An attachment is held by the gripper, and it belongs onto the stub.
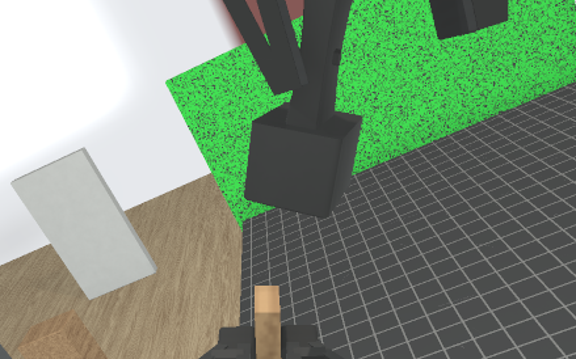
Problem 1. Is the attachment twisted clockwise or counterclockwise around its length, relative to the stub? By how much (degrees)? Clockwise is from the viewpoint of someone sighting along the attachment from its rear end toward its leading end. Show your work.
Across its leading end, its midline runs from [261, 182] to [340, 200]
Matched to the stub, that would run from [259, 186] to [340, 195]
So it's rolled about 19° clockwise
So: clockwise, 19°

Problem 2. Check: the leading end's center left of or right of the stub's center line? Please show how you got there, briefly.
Leading end at [300, 191], stub at [266, 298]
Gap along the axis ≈ 22.1 mm
Pushed straight on, it lands at [300, 310]
Its miss has a component of 33.1 px right
Scale that way ≈ 5.6 px/mm
Offset = 33.1 / 5.6 = 5.9 mm
So: right

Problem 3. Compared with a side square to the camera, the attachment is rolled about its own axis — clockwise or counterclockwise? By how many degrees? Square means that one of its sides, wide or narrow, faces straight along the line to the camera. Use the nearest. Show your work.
Across its leading end, its midline runs from [261, 182] to [340, 200]
Square to the camera, that would run from [259, 185] to [341, 197]
So it's rolled about 12° clockwise
So: clockwise, 12°

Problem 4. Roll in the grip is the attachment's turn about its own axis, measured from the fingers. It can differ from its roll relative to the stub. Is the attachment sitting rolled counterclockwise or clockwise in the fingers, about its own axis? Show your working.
Across its leading end, its midline runs from [261, 182] to [340, 200]
Square in the fingers, that would run from [259, 186] to [340, 195]
So it's rolled about 19° clockwise
So: clockwise

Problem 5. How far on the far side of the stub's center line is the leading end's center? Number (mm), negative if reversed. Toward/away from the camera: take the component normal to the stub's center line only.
-4.0

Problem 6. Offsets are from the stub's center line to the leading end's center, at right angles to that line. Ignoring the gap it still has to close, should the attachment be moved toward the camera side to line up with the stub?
No

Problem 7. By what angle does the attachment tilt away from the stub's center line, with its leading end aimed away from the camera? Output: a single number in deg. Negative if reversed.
0
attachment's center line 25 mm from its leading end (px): [325, 27]
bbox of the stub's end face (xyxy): [254, 285, 280, 312]
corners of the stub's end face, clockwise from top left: [254, 285], [278, 285], [280, 312], [254, 312]
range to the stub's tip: 10.2 cm
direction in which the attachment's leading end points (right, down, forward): [-0.11, 0.91, 0.40]
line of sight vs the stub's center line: 59°
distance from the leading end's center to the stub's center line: 7.1 mm
